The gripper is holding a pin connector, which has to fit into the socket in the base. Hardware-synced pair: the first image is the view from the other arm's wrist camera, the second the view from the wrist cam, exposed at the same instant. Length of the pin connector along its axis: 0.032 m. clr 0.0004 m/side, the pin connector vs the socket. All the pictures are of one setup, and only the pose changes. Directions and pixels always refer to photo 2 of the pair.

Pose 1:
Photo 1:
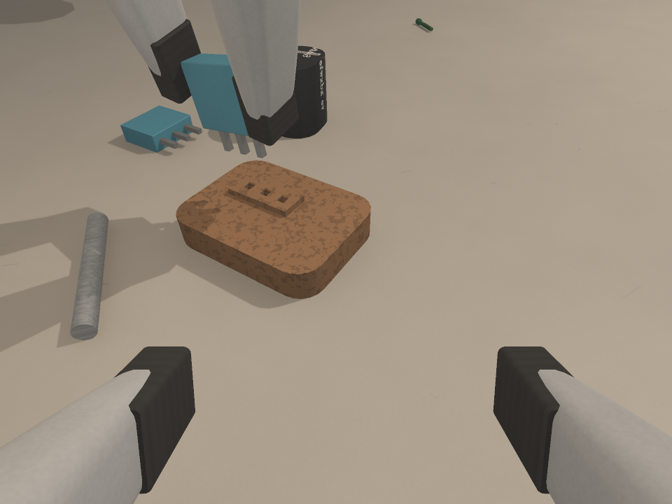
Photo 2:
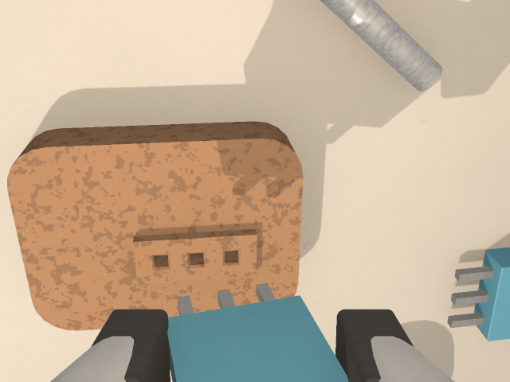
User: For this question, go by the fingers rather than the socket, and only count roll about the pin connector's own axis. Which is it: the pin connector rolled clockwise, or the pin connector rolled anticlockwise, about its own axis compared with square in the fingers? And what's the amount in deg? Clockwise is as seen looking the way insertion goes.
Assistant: 0°
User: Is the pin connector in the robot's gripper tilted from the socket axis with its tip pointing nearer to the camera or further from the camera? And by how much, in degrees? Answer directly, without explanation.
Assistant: 0°
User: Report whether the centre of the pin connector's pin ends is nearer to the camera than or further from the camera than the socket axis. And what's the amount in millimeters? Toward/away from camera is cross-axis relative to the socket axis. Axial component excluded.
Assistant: nearer, 1.6 mm
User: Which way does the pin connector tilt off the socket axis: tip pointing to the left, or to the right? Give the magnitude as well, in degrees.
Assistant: left, 8°
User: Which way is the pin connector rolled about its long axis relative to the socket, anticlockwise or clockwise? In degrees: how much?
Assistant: 0°

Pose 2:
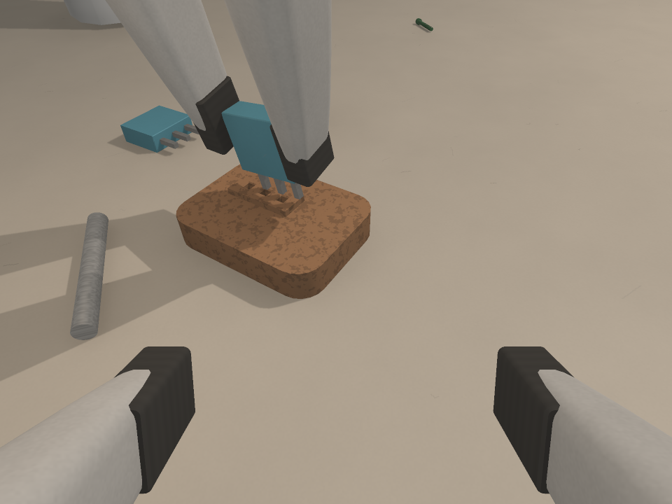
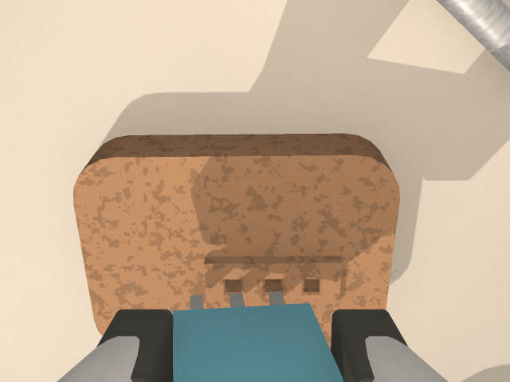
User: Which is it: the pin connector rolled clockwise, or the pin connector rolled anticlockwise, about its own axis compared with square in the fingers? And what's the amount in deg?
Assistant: clockwise, 2°
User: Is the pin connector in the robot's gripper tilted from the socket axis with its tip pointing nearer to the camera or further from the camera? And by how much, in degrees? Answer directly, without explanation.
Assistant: further, 5°
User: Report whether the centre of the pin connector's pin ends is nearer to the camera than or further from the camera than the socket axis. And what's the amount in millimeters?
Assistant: further, 1.3 mm
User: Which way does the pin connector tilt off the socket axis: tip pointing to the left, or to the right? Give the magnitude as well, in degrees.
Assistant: left, 8°
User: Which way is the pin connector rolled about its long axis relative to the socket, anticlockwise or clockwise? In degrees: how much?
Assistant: clockwise, 3°

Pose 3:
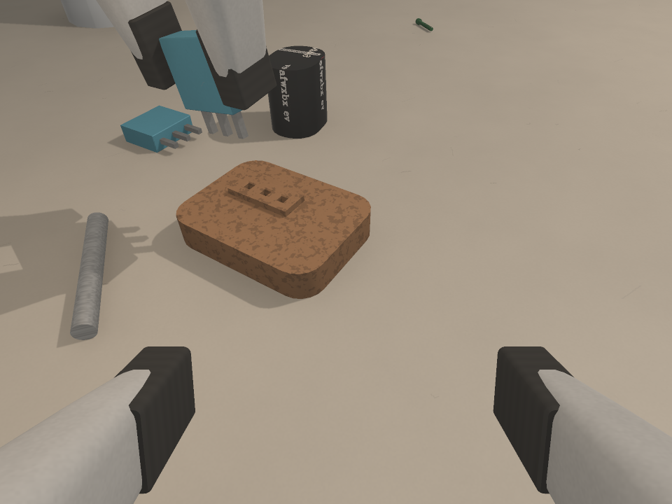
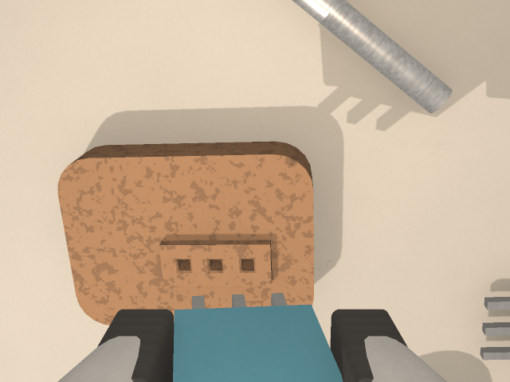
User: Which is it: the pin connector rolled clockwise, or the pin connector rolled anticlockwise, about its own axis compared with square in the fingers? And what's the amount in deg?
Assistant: clockwise, 2°
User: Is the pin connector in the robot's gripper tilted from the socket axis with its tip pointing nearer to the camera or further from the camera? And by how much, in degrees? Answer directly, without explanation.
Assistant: further, 3°
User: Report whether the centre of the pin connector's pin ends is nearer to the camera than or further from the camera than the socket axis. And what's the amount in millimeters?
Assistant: nearer, 7.1 mm
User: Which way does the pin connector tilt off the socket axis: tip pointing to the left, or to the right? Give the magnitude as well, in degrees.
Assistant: left, 11°
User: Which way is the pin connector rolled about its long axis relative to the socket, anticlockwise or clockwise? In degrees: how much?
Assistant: clockwise, 5°

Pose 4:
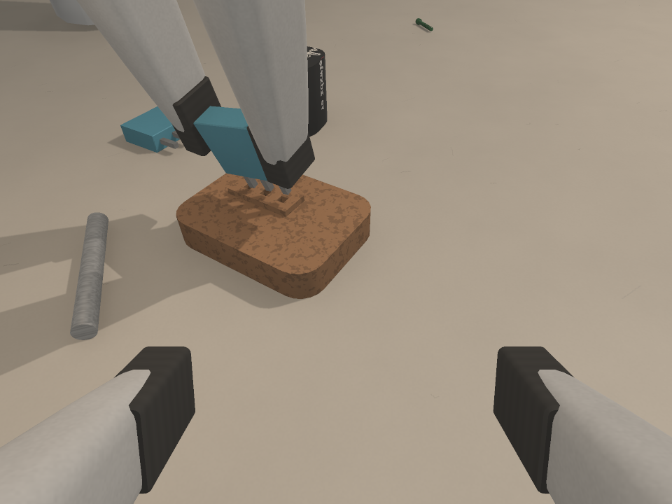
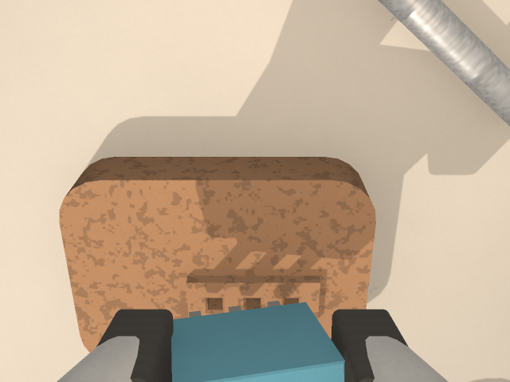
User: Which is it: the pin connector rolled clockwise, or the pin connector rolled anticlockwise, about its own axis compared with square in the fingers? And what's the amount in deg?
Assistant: anticlockwise, 4°
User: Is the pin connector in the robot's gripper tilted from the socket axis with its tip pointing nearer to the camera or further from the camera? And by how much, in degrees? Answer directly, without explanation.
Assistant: further, 16°
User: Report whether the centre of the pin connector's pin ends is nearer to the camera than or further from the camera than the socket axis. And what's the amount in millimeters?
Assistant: nearer, 1.0 mm
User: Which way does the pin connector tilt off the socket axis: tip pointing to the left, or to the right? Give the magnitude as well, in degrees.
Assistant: left, 9°
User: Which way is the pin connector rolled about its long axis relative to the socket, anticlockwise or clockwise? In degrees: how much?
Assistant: anticlockwise, 3°

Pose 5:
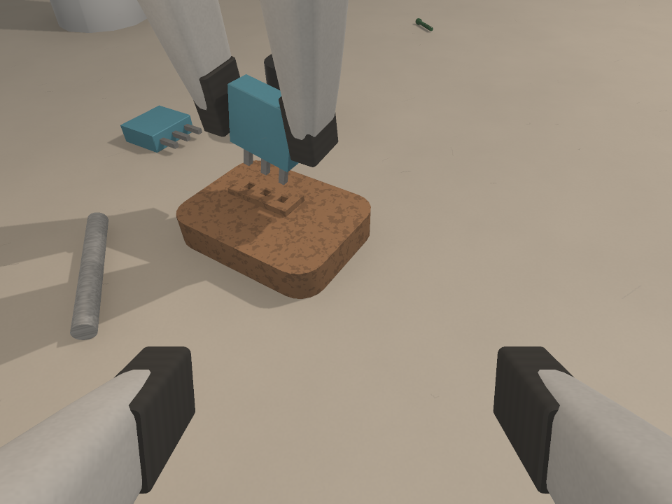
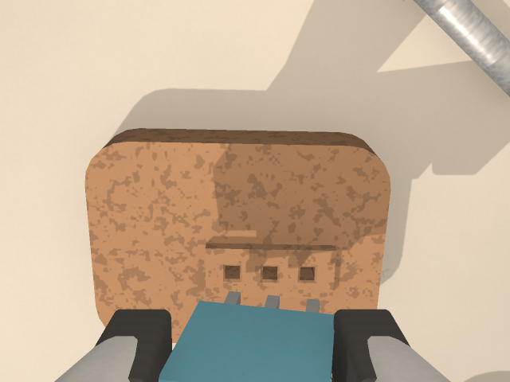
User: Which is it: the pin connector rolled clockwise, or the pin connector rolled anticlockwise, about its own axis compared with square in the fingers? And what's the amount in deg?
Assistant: 0°
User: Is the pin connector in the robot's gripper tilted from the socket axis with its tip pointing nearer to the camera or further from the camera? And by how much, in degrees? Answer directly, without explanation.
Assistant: further, 1°
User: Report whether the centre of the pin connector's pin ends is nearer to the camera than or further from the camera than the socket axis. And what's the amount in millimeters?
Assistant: further, 2.2 mm
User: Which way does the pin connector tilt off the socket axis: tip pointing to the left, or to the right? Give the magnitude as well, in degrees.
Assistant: right, 11°
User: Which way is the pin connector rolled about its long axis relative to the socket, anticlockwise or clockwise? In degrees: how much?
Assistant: anticlockwise, 1°
